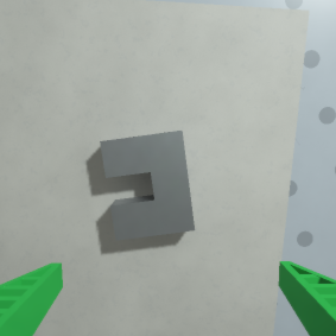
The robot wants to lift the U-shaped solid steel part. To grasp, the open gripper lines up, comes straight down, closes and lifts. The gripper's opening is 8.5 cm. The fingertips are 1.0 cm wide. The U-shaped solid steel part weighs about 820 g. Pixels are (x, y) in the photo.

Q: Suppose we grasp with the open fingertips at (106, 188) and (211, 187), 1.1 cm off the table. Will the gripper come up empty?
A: No
